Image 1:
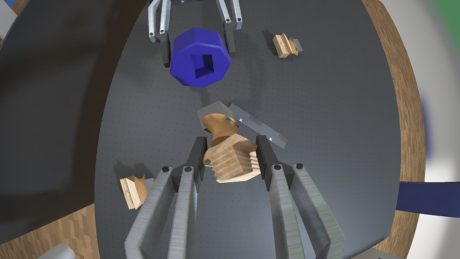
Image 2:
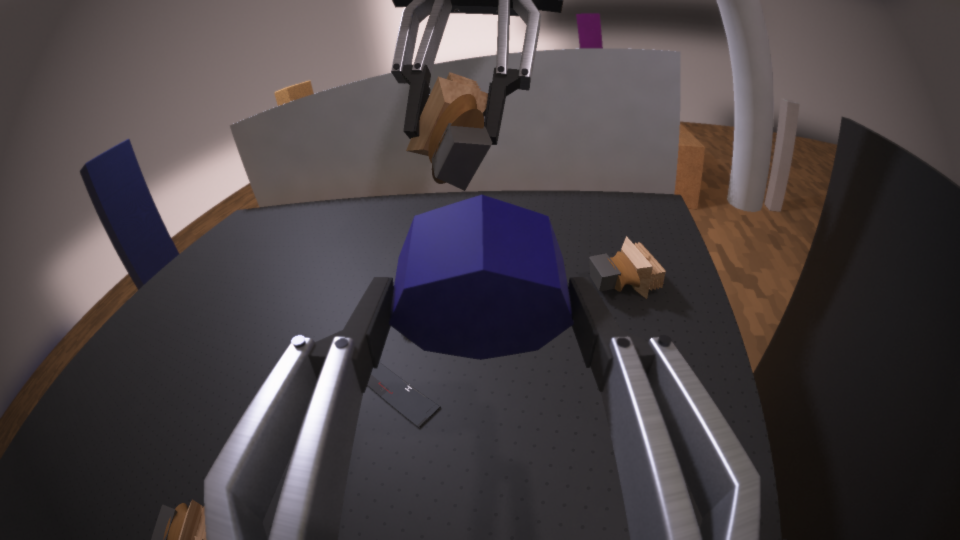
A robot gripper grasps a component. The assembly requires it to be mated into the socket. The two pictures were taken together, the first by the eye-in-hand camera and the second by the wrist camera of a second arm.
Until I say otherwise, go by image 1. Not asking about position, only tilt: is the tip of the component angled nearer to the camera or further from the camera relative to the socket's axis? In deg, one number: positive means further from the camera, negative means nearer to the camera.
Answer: 0

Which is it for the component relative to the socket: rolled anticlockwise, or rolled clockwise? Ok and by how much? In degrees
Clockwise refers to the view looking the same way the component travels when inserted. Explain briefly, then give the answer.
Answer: Across its tip, its midline runs from [207, 116] to [225, 105]
Matched to the socket, that would run from [206, 114] to [226, 107]
So it's rolled about 26° anticlockwise
=> 26° anticlockwise

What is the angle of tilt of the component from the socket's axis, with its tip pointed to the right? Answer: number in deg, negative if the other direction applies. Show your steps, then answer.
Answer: Tip at [216, 111]
50 mm back along its center line: [237, 159]
If it were straight, that would be at [225, 163]
The difference has a component of 12.4 px to the right
At about 1.23 px/mm, that's 12.4 / 1.23 = 10.1 mm
Its rear end leans asin(10.1 / 50) = 12° that way, so its tip points to the left
=> -12
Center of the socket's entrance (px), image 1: [203, 65]
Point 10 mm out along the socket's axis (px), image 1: [203, 71]
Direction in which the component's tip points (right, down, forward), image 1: [-0.37, -0.83, 0.41]
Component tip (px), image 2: [461, 164]
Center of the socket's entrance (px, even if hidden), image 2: [472, 248]
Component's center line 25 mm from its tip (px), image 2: [454, 141]
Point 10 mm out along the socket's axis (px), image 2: [472, 231]
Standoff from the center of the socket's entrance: 62.4 mm
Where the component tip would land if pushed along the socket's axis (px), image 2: [457, 252]
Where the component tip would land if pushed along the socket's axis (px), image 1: [208, 66]

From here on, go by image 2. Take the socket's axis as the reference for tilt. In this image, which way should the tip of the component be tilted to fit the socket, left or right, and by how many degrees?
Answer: Left, 12 degrees

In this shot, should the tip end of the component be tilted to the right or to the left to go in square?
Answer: It should be tilted to the left.
